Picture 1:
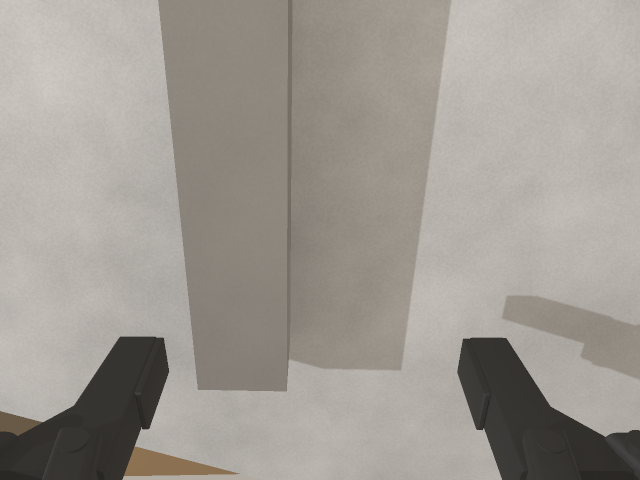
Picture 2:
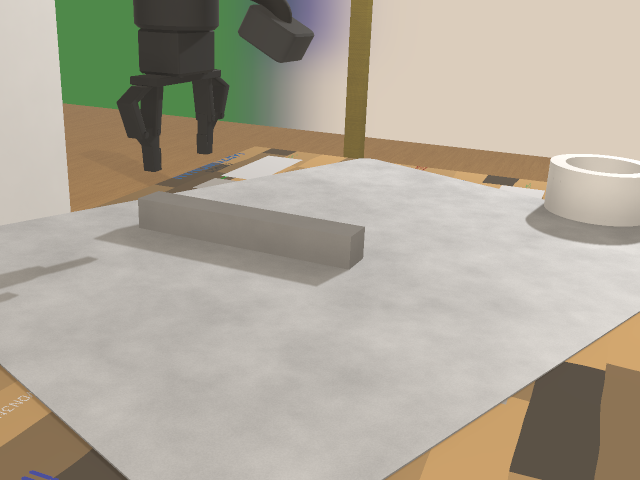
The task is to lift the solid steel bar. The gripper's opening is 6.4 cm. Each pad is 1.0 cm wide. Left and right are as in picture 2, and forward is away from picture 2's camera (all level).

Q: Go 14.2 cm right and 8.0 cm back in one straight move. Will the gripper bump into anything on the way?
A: No.
